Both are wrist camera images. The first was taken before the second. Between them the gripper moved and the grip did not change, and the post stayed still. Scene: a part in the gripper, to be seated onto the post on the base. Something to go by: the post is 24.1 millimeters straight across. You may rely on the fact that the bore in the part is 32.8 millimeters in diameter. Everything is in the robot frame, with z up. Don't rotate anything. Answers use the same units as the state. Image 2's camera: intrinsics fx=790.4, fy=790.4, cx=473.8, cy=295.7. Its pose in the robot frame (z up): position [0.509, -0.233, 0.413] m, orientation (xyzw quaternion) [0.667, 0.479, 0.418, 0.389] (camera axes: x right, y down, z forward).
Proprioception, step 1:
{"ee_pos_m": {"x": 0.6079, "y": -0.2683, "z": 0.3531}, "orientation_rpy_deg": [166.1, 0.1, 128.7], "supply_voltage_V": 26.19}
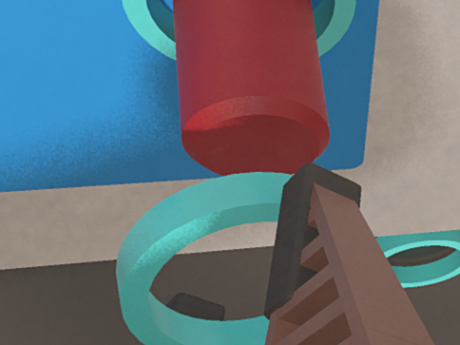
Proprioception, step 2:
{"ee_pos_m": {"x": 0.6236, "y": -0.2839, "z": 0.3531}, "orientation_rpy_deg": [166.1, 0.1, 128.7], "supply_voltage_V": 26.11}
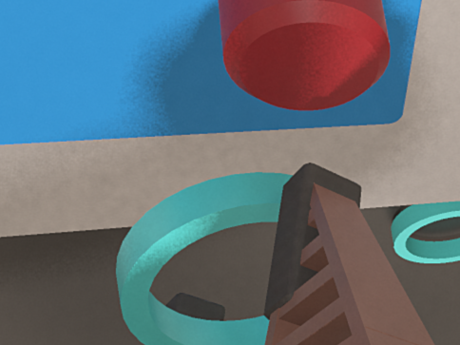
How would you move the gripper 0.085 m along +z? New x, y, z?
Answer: {"x": 0.6236, "y": -0.2839, "z": 0.4381}
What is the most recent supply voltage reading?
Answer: 26.11 V
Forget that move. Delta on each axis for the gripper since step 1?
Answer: {"x": 0.0157, "y": -0.0156, "z": 0.0000}
